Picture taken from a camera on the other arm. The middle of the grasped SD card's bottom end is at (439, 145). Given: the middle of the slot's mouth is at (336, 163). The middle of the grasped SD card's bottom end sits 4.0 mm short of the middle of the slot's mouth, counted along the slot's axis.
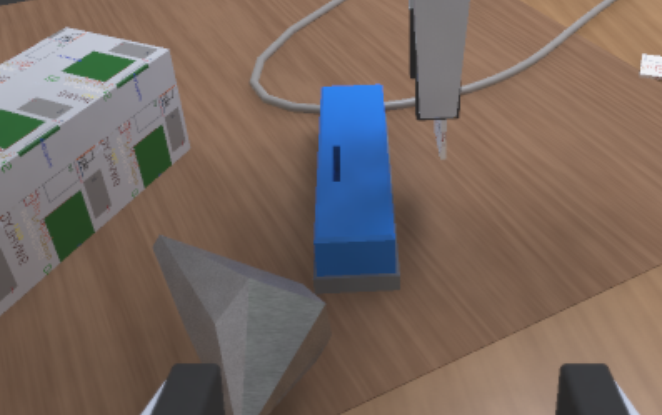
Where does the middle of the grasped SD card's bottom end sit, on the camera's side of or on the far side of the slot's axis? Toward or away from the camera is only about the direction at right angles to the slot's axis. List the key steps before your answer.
Leading end at (439, 145), slot at (336, 163)
Gap along the axis ≈ 4.0 mm
Pushed straight in, it lands at (439, 153)
Its miss has a component of 7.6 px away from the camera
Scale that way ≈ 1.41 px/mm
Offset = 7.6 / 1.41 = 5.4 mm
So: far side
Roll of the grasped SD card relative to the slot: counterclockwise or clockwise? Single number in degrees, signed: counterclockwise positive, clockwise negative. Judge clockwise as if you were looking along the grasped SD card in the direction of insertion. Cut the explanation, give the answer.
0
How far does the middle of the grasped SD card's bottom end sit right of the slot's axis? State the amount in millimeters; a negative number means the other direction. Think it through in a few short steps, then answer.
Leading end at (439, 145), slot at (336, 163)
Gap along the axis ≈ 4.0 mm
Pushed straight in, it lands at (439, 153)
Its miss has a component of 103.4 px right
Scale that way ≈ 2.43 px/mm
Offset = 103.4 / 2.43 = 42.6 mm
So: 42.6
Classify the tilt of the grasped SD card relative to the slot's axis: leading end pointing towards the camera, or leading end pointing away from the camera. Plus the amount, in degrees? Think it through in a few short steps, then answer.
Leading end at (439, 145)
10 mm back along its center line: (440, 123)
If it were straight, that would be at (440, 125)
The difference has a component of 1.4 px away from the camera
At about 1.36 px/mm, that's 1.4 / 1.36 = 1.0 mm
Its rear end leans asin(1.0 / 10) = 6° that way, so its leading end points towards the camera
So: 6° towards
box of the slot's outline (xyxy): [332, 145, 340, 181]
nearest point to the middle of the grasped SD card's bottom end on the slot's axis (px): (335, 155)
